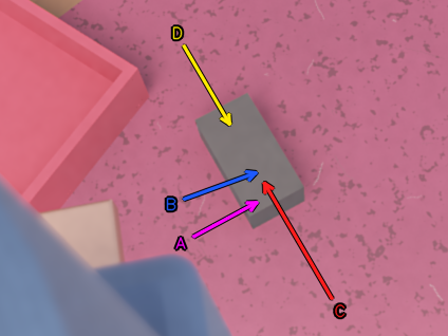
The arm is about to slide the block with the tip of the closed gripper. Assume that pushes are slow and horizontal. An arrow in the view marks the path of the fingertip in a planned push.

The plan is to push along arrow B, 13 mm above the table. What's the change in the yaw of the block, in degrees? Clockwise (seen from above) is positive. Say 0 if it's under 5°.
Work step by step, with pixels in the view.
The push goes from (184, 199) to (255, 172).
In the view, it goes mostly right.
The center of mass is at (250, 160).
The push's line passes below the center of mass.
Pushing right, below the center of mass, turns it counterclockwise.
Answer: -23
